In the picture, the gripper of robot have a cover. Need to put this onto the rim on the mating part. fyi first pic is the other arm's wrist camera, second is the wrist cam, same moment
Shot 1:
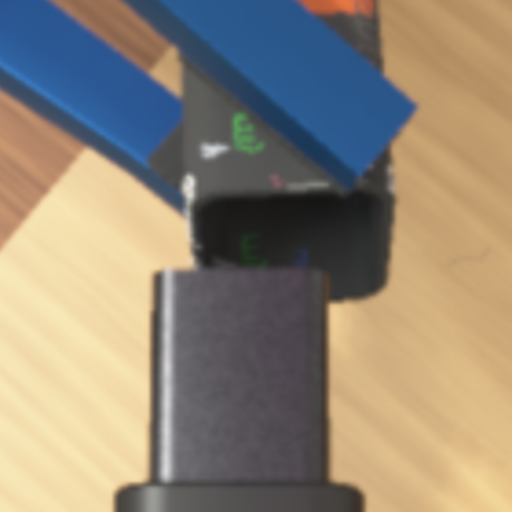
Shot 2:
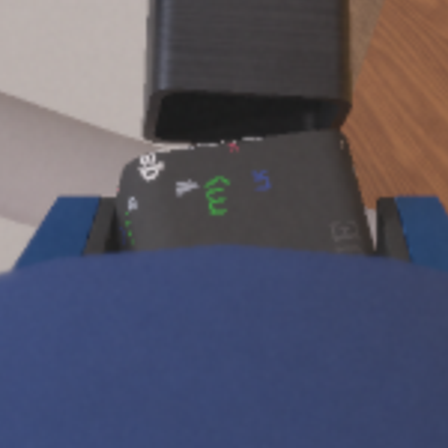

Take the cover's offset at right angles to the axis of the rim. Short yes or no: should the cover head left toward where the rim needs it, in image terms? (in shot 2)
No
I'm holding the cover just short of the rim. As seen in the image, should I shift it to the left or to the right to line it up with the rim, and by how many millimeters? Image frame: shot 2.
To the right, 1.9 mm
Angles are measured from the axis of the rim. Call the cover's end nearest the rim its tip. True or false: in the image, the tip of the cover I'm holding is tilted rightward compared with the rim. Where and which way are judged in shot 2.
False
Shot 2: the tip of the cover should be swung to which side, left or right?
right
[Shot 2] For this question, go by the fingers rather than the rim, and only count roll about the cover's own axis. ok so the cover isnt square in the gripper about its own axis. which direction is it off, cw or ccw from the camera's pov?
cw
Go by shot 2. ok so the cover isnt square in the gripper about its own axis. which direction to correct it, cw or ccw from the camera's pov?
ccw
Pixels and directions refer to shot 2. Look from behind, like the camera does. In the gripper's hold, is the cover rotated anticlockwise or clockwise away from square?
It's rotated clockwise by 10 degrees.
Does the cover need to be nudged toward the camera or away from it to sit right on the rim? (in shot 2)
Toward it
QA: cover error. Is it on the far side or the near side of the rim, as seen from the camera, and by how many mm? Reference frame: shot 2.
Far side, 5.0 mm
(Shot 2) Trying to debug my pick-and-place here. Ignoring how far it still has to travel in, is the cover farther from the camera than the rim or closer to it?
Farther
